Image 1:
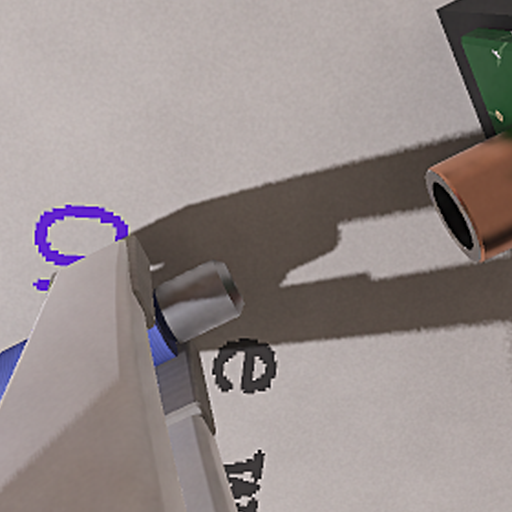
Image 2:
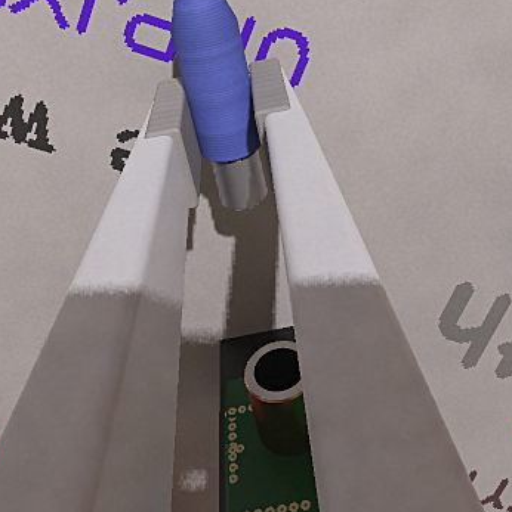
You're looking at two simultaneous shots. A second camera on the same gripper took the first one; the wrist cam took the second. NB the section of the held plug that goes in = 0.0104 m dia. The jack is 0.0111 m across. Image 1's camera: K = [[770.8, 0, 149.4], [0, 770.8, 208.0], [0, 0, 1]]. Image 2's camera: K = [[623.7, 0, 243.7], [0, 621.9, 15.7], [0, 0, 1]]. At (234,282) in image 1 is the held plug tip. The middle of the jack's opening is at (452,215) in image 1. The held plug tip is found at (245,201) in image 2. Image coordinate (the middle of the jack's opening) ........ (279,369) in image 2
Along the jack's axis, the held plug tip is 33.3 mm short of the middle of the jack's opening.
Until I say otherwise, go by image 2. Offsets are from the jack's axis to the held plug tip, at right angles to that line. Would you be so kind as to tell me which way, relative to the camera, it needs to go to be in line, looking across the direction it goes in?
Toward the camera
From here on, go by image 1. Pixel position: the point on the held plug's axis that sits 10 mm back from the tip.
(181,308)
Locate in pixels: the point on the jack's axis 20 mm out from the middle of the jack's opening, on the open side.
(327,275)
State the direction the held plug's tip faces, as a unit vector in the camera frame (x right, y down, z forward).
[0.89, -0.44, -0.10]
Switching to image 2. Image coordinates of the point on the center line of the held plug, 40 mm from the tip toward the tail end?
(204,30)
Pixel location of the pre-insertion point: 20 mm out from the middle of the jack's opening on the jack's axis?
(261,292)
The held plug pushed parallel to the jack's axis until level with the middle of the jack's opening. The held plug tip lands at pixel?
(274,323)
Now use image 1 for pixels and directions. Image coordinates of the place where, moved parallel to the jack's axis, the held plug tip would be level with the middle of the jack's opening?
(419,193)
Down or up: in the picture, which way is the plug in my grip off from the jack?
up
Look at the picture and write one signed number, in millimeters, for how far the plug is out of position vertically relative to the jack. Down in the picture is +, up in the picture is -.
-5 mm
